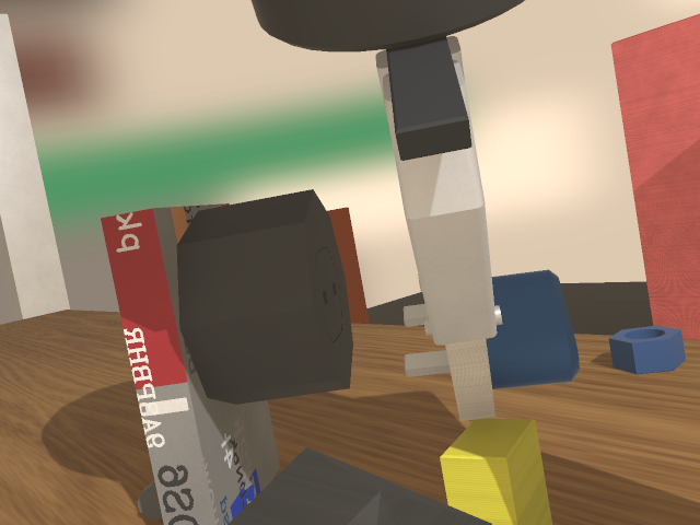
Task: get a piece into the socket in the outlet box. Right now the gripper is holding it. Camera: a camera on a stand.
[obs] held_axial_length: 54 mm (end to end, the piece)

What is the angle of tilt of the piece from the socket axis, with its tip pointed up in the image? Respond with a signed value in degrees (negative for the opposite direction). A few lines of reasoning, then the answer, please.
Tip at (404, 340)
50 mm back along its center line: (554, 323)
If it were straight, that would be at (553, 318)
The difference has a component of 5.3 px down in the image
At about 3.05 px/mm, that's 5.3 / 3.05 = 1.7 mm
Its back end leans asin(1.7 / 50) = 2° that way, so its tip points up in the image
Answer: +2
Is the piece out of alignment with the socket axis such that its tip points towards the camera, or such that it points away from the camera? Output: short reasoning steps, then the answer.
If it were straight, the piece would be seen about 85° from end-on
It's seen about 83° from end-on
Its back end leans 85 - 83 = 2° towards the camera, so its tip points away from the camera
Answer: away
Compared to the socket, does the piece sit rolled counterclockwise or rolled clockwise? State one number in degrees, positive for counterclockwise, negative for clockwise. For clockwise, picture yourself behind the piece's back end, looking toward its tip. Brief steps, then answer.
Across its tip, its midline runs from (403, 310) to (405, 373)
Matched to the socket, that would run from (407, 331) to (400, 350)
So it's rolled about 37° counterclockwise
Answer: +37
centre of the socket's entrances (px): (330, 293)
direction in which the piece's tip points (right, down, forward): [-0.97, 0.14, 0.19]
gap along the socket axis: 26.5 mm
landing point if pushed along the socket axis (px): (329, 351)
